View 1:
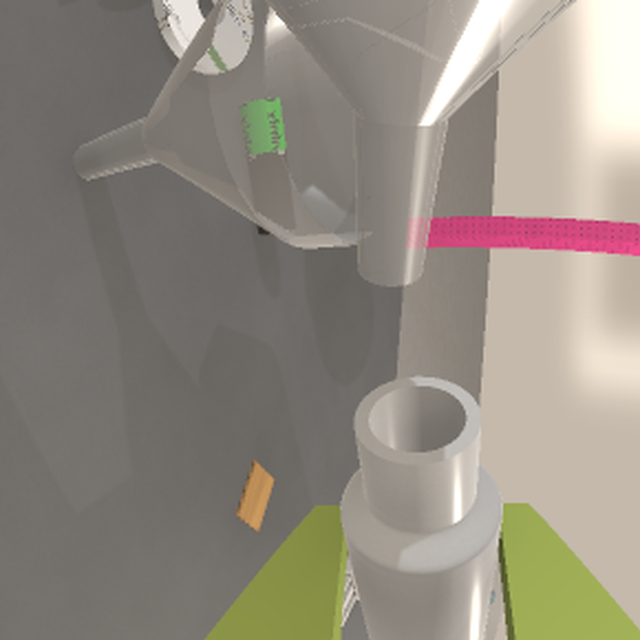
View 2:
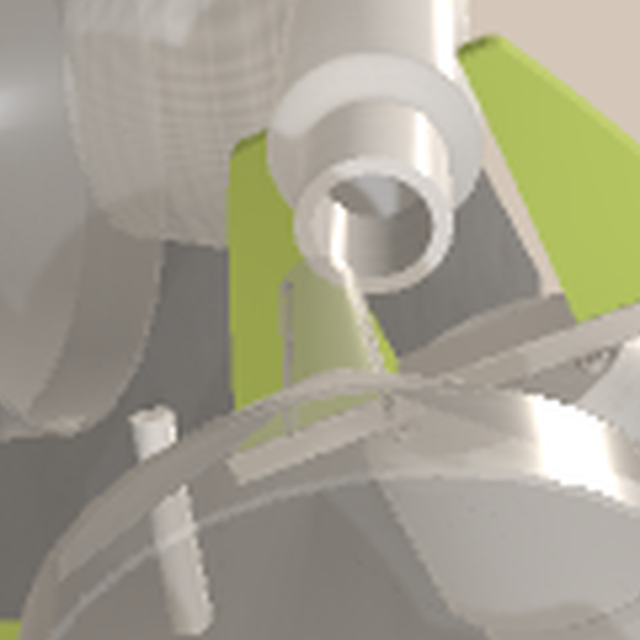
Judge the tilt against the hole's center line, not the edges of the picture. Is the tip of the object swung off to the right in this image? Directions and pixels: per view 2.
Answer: No.

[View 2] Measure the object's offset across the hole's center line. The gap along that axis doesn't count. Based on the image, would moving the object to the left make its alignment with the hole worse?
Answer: Yes

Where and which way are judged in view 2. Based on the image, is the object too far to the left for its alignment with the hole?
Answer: Yes

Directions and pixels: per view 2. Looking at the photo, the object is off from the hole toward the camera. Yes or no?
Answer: Yes

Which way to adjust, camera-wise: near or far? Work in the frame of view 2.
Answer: Far.

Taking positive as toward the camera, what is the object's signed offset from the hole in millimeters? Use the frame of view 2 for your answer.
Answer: +4.8 mm
